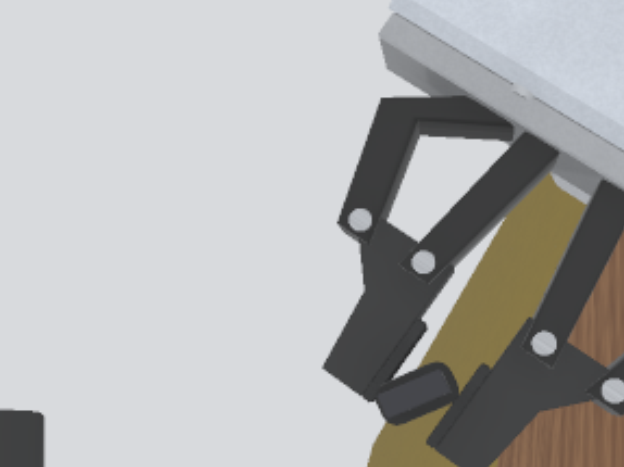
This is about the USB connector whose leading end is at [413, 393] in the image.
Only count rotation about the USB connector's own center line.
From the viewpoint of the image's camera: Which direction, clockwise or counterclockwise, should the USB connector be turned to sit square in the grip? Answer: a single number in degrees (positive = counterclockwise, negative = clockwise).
+31
